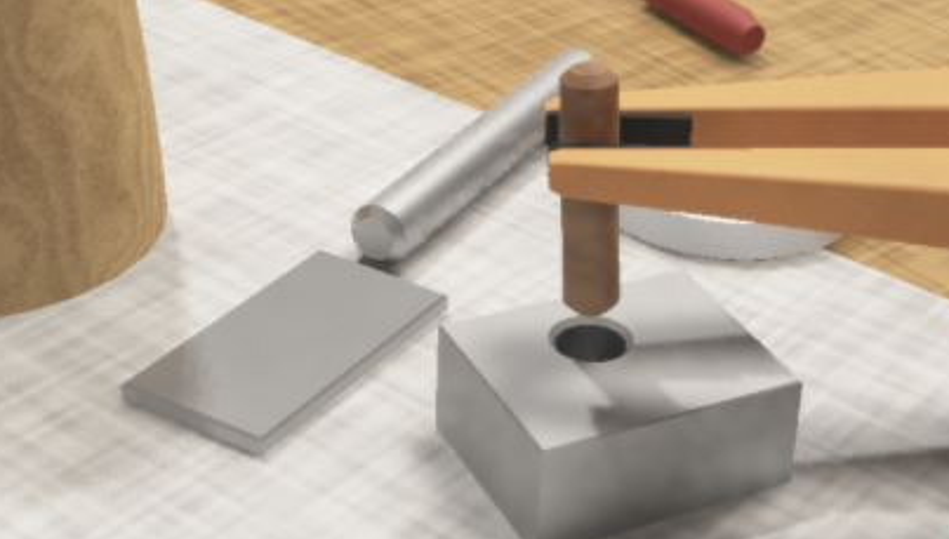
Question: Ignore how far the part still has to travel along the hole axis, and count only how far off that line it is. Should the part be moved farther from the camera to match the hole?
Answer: Yes
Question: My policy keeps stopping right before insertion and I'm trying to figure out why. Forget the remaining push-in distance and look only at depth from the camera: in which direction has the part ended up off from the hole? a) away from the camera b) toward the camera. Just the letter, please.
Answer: b
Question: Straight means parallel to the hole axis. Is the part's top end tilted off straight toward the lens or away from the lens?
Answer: Away from the lens, 4 degrees.
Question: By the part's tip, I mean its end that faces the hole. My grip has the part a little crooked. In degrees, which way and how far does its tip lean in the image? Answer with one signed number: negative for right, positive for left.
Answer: -4°
